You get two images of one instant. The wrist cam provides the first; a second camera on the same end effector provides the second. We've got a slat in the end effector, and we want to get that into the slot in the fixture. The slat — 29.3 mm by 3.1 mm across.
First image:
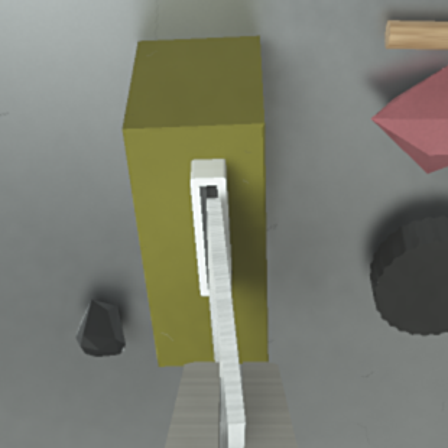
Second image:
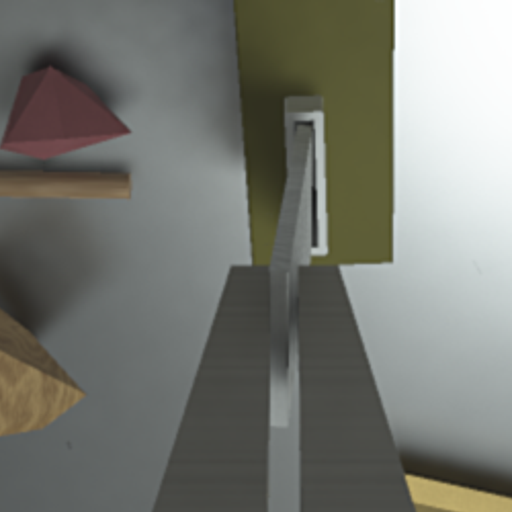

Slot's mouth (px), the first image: (212, 240)
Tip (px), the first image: (214, 247)
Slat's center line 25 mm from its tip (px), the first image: (221, 324)
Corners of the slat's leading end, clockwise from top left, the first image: (206, 198), (220, 197), (221, 291), (209, 292)
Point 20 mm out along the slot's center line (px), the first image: (210, 294)
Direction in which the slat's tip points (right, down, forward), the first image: [-0.08, -0.78, 0.62]
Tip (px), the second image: (304, 191)
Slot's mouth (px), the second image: (306, 186)
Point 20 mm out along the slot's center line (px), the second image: (308, 235)
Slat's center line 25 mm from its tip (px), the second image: (295, 245)
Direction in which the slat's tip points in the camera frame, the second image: [0.08, -0.47, 0.88]
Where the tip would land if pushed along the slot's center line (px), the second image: (304, 185)
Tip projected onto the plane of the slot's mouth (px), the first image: (214, 241)
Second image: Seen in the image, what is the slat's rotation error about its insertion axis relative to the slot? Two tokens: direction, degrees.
clockwise 3
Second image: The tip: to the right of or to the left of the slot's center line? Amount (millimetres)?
Left, 1 mm
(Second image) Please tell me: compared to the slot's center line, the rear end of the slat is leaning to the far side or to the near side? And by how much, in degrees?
Near side, 5 degrees
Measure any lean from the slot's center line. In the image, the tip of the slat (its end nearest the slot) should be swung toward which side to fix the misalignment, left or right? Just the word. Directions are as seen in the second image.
left
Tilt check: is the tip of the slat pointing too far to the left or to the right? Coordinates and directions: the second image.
right
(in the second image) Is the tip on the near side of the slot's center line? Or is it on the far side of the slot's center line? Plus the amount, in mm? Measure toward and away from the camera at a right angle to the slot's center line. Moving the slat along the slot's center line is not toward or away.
0 mm
